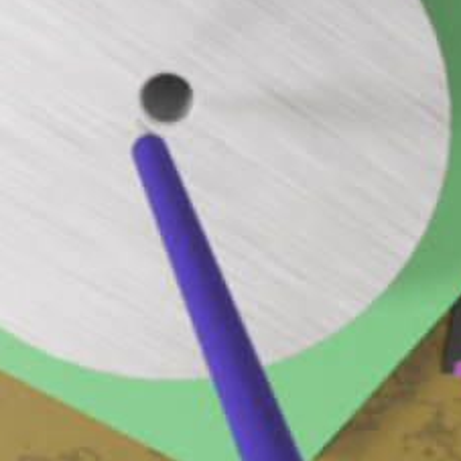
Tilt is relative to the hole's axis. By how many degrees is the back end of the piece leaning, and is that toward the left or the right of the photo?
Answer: 10.9°, toward the right.
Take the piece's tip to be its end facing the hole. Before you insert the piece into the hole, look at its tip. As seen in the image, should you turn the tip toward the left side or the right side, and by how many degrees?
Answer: The right side, 10.9 degrees
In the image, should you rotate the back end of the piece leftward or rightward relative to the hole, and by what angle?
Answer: Leftward, 10.9°
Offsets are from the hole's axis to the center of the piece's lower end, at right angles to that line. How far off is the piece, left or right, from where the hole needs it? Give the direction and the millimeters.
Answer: 5.6 mm left
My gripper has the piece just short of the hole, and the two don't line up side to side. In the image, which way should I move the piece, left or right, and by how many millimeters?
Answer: Right, 5.6 mm
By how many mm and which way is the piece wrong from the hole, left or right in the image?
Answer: 5.6 mm left
